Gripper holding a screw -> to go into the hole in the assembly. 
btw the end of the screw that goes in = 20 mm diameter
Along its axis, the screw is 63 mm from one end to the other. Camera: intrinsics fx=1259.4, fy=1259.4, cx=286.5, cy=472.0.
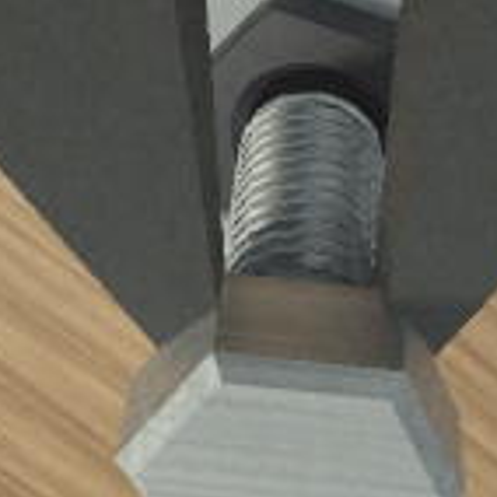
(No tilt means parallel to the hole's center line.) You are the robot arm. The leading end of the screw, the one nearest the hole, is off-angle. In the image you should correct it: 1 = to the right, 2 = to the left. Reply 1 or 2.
1

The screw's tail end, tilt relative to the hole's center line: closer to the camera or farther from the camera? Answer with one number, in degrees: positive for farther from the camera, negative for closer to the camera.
-7

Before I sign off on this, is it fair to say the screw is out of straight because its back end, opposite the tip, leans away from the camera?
No

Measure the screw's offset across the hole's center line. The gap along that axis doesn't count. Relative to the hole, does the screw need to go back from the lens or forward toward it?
Back from the lens, 1.3 mm.

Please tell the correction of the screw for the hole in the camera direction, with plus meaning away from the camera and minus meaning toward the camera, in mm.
+1.3 mm
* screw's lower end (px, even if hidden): [310, 154]
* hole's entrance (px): [317, 145]
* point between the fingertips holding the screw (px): [298, 374]
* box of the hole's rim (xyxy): [244, 76, 390, 208]
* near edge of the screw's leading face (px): [333, 97]
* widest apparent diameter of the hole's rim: 152 px
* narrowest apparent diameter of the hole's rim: 125 px
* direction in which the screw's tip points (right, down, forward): [0.05, -0.71, 0.70]
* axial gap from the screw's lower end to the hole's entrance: 4.3 mm
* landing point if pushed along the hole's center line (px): [318, 137]
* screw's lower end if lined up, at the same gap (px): [309, 162]
